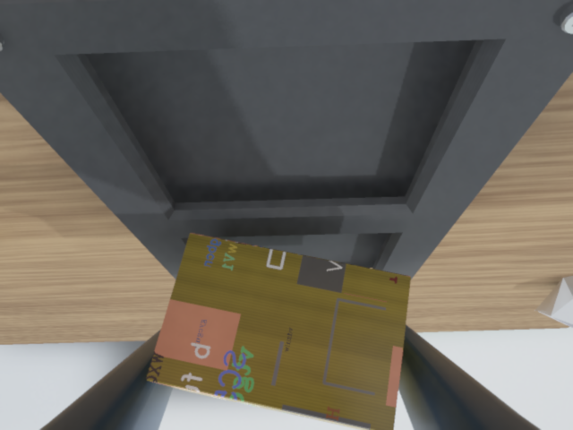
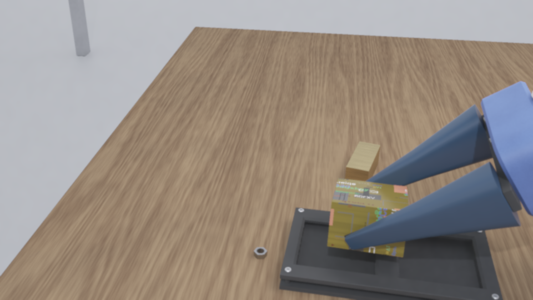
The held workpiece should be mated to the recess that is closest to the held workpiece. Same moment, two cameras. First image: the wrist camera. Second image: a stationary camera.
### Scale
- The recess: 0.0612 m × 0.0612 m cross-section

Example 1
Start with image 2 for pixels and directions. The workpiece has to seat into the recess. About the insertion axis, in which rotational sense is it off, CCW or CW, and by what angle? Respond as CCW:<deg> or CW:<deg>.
CW:2

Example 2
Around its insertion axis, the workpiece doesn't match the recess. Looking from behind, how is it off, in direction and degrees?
Clockwise by 2°

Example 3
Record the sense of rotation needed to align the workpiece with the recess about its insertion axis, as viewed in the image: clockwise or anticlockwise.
anticlockwise

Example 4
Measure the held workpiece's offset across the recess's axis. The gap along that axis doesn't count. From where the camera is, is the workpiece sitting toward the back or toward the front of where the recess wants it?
front

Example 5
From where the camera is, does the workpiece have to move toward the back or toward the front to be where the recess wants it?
back

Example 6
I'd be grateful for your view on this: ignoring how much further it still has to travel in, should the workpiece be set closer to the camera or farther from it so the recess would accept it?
farther

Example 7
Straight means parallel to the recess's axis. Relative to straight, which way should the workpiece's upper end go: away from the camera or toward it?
Its upper end should go toward the camera.

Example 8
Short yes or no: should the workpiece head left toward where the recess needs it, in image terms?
Yes
